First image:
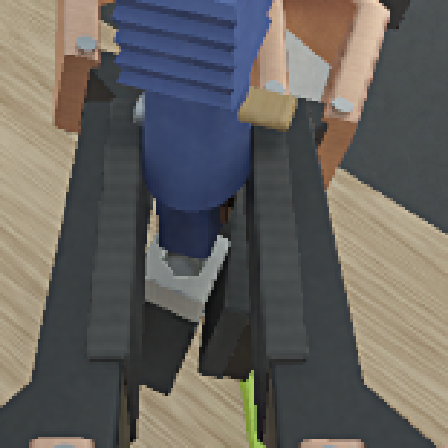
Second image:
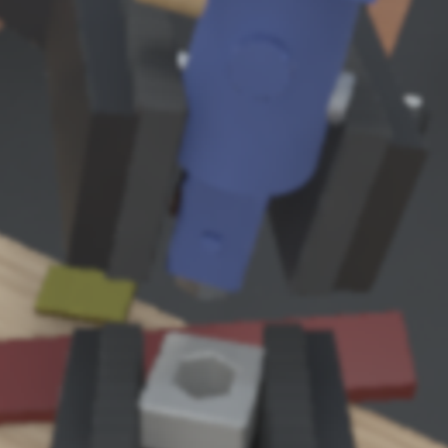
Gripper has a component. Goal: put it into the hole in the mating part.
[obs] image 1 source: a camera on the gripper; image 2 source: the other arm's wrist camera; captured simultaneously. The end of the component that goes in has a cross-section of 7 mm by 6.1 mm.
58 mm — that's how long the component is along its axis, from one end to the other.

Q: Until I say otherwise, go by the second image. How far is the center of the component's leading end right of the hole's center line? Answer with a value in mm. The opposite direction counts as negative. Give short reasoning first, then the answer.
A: Tip at (202,281), hole at (204,375)
Gap along the axis ≈ 11.2 mm
Pushed straight in, it lands at (200,354)
Its miss has a component of 4.8 px left
Scale that way ≈ 8.31 px/mm
Offset = 4.8 / 8.31 = 0.6 mm
=> -0.6
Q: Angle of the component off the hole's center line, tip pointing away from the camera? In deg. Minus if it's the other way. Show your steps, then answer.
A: If it were straight, the component would be seen about 52° from end-on
It's seen about 50° from end-on
Its rear end leans 52 - 50 = 2° toward the camera, so its tip points away from the camera
=> 2
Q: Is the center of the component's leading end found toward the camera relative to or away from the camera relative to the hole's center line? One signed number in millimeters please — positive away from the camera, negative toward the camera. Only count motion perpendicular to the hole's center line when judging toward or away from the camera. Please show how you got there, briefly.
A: The second image: tip at (202,281), hole at (204,375)
The first image: tip at (197,240), hole at (185,256)
Let g be the gap along the axis, d the offset away from the second image's camera, and s the offset to the right in the second image
s ≈ -0.6 mm
In the second image it looks 10.7 mm out along the axis: 0.73 g + 0.68 d = 10.7
In the first image it looks 3.0 mm out along the axis: 0.53 g - 0.84 d - 0.1 s = 3.0
Solving: g = 11.3 mm, d = 3.6 mm
=> 3.6
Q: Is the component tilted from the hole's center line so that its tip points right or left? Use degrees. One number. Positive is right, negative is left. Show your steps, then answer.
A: Tip at (202,281)
30 mm back along its center line: (267,54)
If it were straight, that would be at (209,41)
The difference has a component of 58.1 px right
At about 10.2 px/mm, that's 58.1 / 10.2 = 5.7 mm
Its rear end leans asin(5.7 / 30) = 11° that way, so its tip points left
=> -11
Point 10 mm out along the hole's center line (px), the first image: (195,225)
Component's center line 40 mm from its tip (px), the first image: (196,60)
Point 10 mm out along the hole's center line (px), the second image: (206,310)
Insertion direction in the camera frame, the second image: [-0.01, 0.81, 0.59]
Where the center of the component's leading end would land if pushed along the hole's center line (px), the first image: (185,274)
